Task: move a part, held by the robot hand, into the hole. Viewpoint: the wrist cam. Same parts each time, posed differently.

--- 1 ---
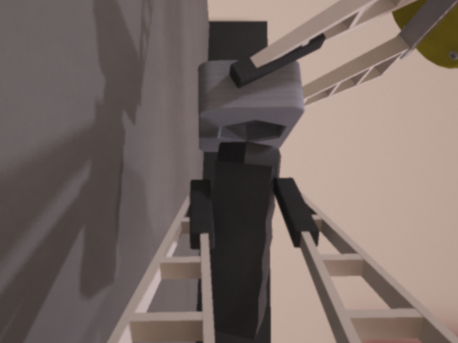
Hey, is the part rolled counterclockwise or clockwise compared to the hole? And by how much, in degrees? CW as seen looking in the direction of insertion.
14° counterclockwise

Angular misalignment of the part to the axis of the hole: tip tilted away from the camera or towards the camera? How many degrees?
7° towards

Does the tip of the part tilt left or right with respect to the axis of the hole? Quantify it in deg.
9° right

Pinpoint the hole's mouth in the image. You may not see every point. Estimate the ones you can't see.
(250, 132)

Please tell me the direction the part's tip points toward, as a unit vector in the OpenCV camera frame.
[0.13, -0.97, 0.20]

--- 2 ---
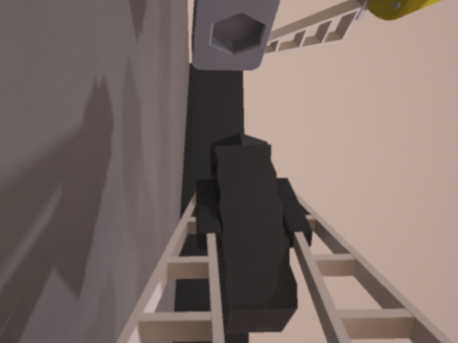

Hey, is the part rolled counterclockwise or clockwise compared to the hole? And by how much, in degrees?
4° counterclockwise

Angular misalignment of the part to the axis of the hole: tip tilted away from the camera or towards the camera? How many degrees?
9° away

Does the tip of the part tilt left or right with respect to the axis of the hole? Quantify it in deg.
2° left

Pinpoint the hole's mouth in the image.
(236, 35)

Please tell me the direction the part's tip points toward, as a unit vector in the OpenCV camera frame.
[-0.02, -0.78, 0.63]

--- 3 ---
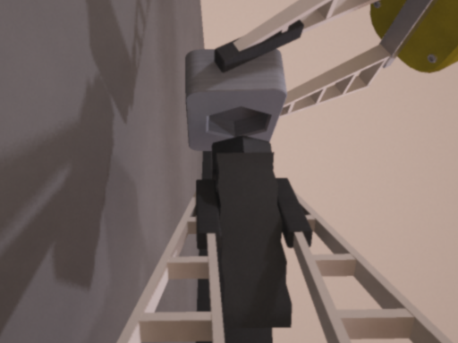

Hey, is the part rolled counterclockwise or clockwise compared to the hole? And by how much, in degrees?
0°

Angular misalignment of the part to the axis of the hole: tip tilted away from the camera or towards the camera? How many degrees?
0°

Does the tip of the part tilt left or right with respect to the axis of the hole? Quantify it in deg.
0°

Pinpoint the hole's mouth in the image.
(237, 124)

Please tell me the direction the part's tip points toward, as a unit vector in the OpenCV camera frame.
[-0.01, -0.89, 0.45]

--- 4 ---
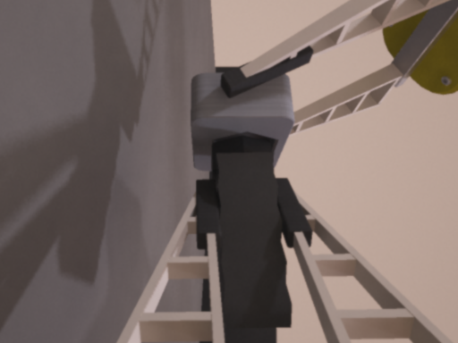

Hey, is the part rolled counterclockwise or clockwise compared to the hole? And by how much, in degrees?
1° clockwise

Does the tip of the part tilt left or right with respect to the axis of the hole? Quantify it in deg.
2° left

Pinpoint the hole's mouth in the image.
(243, 147)

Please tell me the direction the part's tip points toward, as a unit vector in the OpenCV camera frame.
[-0.01, -0.89, 0.45]

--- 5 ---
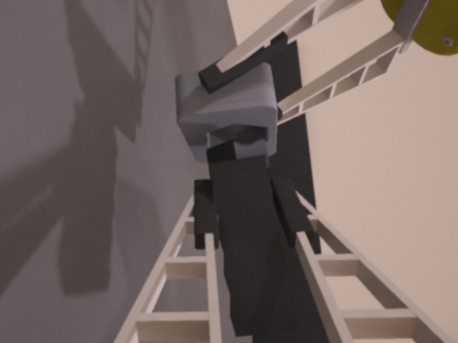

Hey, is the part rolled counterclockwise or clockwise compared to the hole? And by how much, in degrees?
2° counterclockwise

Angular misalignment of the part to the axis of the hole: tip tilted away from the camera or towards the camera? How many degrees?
5° towards

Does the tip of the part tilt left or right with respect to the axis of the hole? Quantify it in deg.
4° left

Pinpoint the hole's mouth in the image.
(236, 138)

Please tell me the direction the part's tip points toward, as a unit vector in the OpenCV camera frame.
[-0.12, -0.93, 0.34]

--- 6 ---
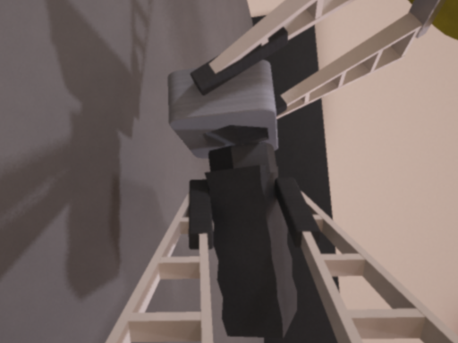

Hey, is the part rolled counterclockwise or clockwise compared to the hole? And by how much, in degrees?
12° counterclockwise

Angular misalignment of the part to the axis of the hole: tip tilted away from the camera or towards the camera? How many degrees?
11° towards

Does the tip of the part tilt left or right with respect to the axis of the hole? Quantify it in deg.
3° left

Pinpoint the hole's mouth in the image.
(234, 137)

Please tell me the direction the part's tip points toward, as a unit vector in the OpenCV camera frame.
[-0.11, -0.98, 0.17]

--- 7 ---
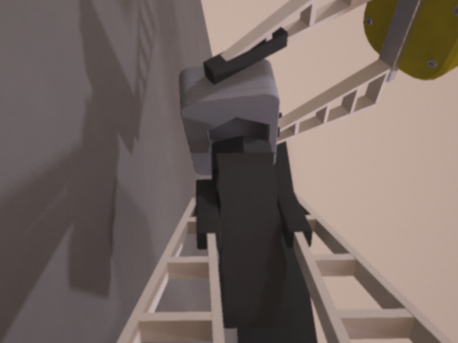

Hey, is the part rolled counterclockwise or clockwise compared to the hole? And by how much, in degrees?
6° clockwise

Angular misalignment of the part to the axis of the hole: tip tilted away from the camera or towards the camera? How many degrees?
9° towards

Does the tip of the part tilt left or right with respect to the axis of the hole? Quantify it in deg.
4° right

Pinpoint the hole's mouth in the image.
(237, 139)

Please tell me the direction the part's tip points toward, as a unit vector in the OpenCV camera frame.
[-0.01, -0.89, 0.45]

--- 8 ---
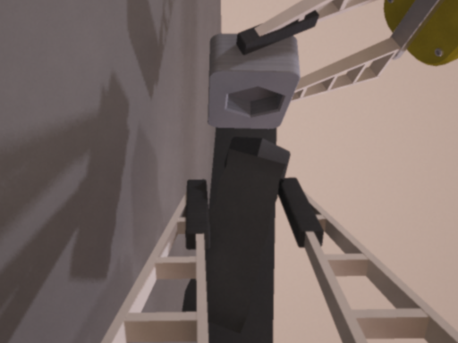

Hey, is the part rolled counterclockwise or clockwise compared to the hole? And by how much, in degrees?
4° counterclockwise

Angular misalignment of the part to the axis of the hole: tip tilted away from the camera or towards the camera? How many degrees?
2° towards

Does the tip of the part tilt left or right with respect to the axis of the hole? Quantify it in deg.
16° right

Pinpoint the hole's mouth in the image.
(253, 103)

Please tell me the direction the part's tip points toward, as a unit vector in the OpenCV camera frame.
[0.31, -0.89, 0.33]
